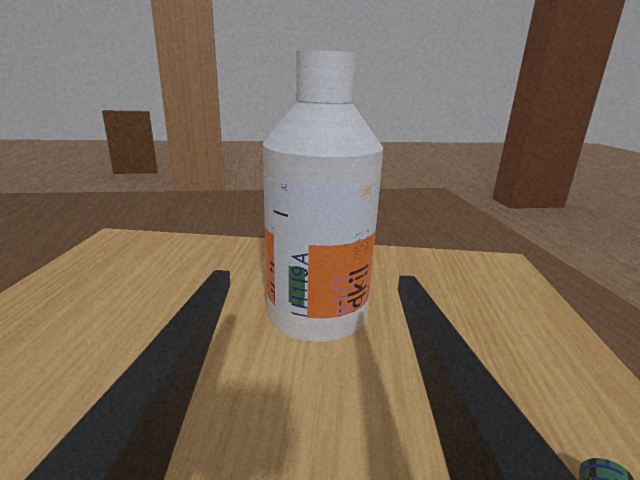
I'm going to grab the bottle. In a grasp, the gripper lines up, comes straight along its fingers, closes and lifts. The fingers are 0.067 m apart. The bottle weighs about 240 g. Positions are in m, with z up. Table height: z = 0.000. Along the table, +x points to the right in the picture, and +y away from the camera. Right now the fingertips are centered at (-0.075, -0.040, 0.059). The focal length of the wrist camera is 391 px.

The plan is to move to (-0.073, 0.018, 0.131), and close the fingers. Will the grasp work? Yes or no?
No

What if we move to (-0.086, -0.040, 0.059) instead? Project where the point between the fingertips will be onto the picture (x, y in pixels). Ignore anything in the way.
(286, 278)

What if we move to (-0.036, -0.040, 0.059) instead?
(411, 282)

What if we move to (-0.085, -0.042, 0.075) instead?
(289, 244)

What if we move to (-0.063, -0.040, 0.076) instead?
(345, 242)
